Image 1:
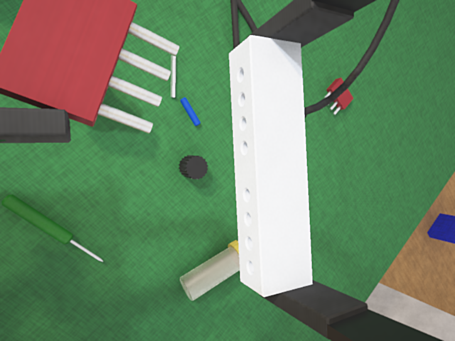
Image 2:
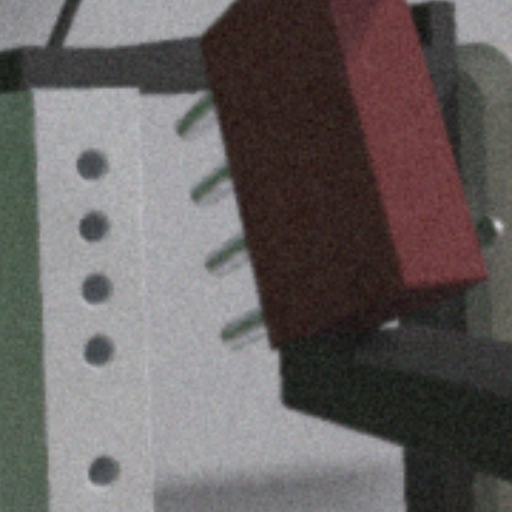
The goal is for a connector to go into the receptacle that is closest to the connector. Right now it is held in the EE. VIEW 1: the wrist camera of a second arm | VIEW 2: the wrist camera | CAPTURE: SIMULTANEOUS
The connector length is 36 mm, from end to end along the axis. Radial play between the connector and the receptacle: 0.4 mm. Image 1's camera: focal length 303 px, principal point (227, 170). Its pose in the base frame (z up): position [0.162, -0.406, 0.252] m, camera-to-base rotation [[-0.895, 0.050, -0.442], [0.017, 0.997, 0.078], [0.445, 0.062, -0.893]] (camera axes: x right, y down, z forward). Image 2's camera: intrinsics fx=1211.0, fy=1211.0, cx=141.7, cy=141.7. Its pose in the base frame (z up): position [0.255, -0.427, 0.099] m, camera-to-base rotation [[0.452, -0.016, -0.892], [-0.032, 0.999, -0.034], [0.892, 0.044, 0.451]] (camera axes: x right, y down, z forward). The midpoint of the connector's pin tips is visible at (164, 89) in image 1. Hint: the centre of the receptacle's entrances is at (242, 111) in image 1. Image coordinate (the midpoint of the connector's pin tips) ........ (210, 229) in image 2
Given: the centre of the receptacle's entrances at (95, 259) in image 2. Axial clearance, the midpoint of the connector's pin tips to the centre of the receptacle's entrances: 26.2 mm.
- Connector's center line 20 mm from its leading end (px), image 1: (90, 56)
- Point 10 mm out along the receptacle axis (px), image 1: (214, 110)
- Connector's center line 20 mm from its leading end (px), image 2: (301, 164)
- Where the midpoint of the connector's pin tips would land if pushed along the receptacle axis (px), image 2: (111, 219)
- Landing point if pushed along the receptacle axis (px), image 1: (245, 94)
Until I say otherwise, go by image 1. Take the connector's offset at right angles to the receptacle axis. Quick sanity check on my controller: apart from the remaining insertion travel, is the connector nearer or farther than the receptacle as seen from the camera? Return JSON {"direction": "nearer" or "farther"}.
{"direction": "nearer"}
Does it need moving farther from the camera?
Yes.
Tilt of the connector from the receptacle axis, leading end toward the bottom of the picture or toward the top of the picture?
Down
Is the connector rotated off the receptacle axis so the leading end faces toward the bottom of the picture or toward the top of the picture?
Down
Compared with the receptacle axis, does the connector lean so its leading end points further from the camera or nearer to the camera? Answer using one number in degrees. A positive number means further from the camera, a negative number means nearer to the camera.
-5
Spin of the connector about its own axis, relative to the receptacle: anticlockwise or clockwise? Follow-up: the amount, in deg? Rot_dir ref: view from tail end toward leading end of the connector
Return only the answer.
0°
